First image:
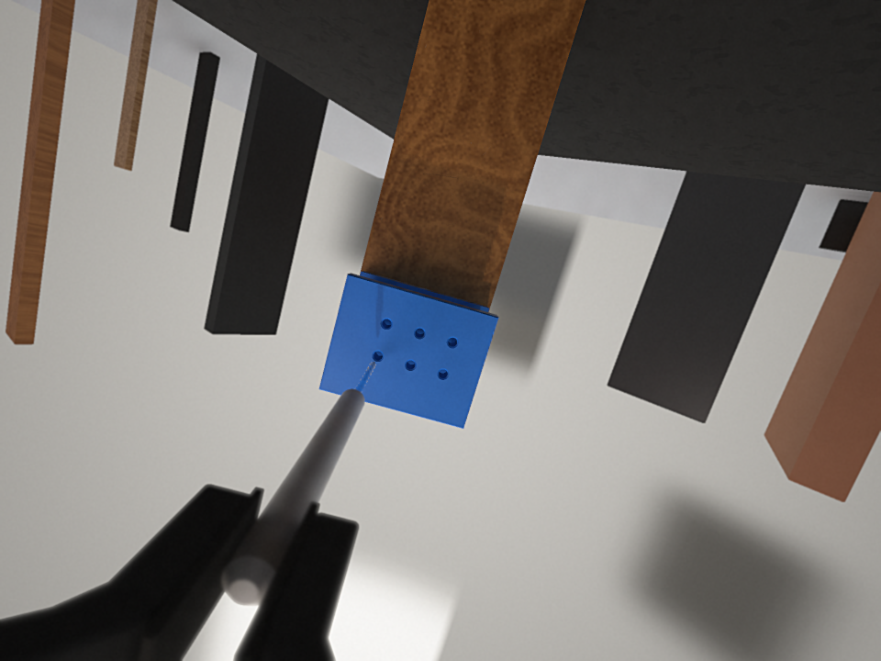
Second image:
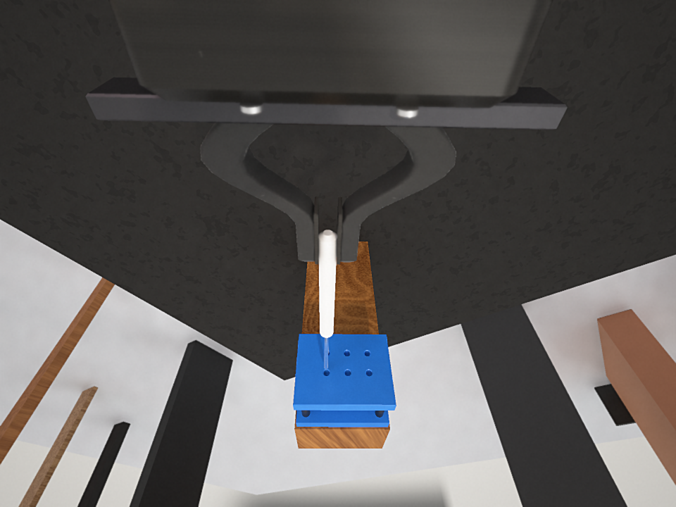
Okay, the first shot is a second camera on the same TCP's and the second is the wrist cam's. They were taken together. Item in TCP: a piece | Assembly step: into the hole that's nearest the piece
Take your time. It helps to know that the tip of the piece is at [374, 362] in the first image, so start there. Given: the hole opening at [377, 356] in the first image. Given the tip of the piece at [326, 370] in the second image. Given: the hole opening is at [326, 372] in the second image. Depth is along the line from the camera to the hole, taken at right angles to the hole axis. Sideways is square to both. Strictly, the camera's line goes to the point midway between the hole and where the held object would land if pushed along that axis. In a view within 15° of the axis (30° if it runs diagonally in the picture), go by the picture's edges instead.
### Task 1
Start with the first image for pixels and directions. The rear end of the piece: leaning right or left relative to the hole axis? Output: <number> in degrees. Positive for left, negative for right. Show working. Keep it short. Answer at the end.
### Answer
Tip at [374, 362]
50 mm back along its center line: [343, 417]
If it were straight, that would be at [342, 415]
The difference has a component of 1.1 px right
At about 4.4 px/mm, that's 1.1 / 4.4 = 0.2 mm
Its rear end leans asin(0.2 / 50) = 0° that way
Answer: 0

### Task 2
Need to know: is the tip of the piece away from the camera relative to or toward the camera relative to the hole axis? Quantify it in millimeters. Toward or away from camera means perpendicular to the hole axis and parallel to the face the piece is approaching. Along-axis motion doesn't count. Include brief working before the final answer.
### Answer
The first image: tip at [374, 362], hole at [377, 356]
The second image: tip at [326, 370], hole at [326, 372]
Let g be the gap along the axis, d the offset away from the first image's camera, and s the offset to the right in the first image
s ≈ 0.0 mm
In the first image it looks 2.4 mm out along the axis: 0.27 g + 0.96 d = 2.4
In the second image it looks 1.2 mm out along the axis: 0.43 g - 0.87 d - 0.24 s = 1.2
Solving: g = 5.0 mm, d = 1.1 mm
Answer: Away, 1.1 mm

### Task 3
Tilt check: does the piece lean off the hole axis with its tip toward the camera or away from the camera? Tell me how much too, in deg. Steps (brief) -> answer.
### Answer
If it were straight, the piece would be seen about 16° from end-on
It's seen about 17° from end-on
Its rear end leans 17 - 16 = 1° away from the camera, so its tip points toward the camera
Answer: Toward, 1°

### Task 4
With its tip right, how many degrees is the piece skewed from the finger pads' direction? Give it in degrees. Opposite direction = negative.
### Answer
0
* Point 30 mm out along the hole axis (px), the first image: [363, 380]
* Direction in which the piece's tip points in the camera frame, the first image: [0.00, -0.18, 0.98]
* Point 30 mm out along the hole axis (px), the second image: [326, 345]
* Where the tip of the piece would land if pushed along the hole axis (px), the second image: [326, 374]
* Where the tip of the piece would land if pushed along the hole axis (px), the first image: [376, 358]

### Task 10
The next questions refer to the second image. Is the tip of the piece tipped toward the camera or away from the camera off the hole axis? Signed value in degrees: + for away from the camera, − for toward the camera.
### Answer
0
